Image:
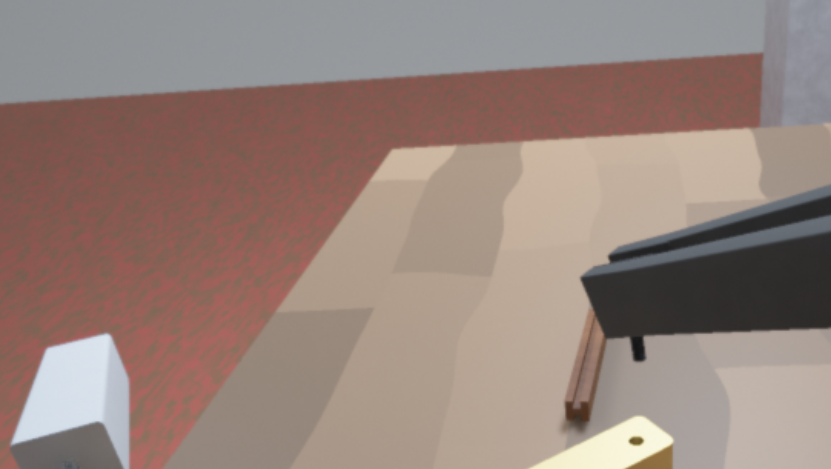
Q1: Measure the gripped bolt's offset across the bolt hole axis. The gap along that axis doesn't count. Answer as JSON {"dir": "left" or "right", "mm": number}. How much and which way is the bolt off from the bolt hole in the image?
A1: {"dir": "right", "mm": 1.7}
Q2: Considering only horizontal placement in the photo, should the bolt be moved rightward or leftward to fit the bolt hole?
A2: It should be moved leftward.
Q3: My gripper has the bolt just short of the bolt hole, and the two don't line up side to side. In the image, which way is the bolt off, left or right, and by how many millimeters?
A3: Right, 1.7 mm
